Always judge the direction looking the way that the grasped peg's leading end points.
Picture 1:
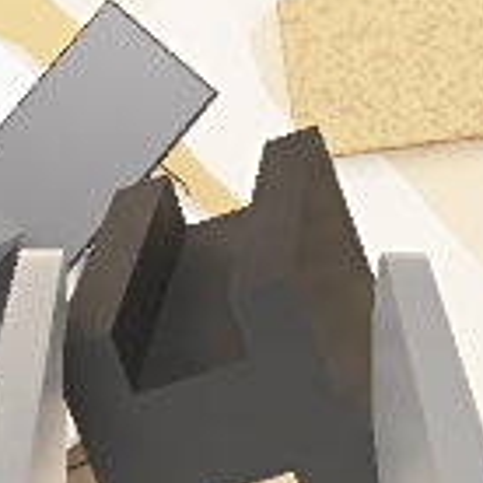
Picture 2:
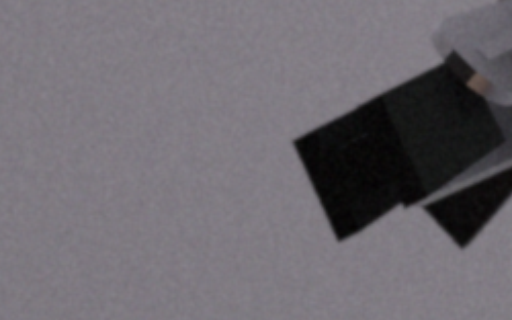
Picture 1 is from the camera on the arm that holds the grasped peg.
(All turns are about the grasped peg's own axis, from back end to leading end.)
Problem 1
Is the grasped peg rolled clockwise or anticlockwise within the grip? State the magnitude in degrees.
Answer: anticlockwise, 21°
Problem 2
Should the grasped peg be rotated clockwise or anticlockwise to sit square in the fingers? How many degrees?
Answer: clockwise, 21°
